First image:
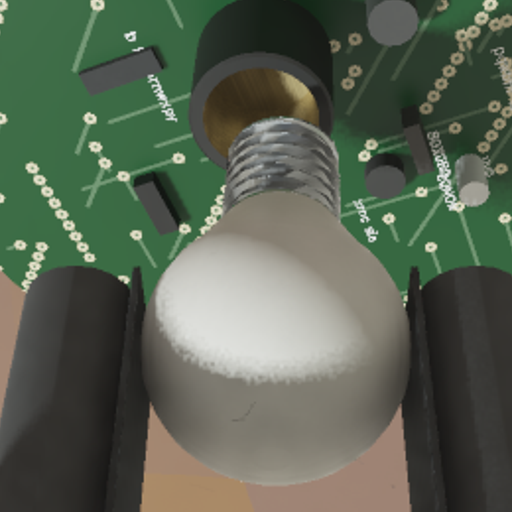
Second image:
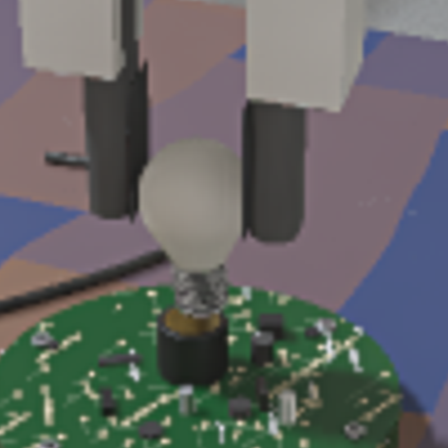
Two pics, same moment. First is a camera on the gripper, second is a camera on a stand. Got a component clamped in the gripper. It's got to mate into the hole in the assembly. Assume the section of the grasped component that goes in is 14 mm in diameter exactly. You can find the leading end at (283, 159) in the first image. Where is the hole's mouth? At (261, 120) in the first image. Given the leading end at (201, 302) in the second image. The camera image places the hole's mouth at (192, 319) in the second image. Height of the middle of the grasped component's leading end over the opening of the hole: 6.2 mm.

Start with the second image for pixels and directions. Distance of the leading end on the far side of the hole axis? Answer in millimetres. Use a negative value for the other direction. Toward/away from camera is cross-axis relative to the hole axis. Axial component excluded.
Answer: -2.3
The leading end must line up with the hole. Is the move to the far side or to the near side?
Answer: far side
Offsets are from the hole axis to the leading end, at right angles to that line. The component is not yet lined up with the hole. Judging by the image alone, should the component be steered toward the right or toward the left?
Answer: Toward the left
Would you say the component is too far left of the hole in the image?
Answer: No
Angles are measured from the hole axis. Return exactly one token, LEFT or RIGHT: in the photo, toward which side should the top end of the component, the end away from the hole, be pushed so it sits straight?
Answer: RIGHT
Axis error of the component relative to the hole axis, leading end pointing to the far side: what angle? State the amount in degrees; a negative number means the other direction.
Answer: +5
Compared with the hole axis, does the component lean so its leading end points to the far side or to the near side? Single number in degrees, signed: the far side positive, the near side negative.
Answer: +5
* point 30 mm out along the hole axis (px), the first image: (252, 274)
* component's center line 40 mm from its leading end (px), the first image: (273, 418)
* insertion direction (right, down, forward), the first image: [0.02, -0.71, 0.71]
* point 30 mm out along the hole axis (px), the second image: (191, 213)
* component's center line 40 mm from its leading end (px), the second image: (194, 164)
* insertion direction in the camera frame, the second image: [0.00, 0.78, 0.63]
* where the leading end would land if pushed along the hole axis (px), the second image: (201, 323)
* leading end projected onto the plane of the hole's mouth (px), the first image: (284, 131)
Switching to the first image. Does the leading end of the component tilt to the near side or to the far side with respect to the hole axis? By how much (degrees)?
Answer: near side, 5 degrees
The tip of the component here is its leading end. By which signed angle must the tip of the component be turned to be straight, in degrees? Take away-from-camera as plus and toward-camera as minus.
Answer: +5°
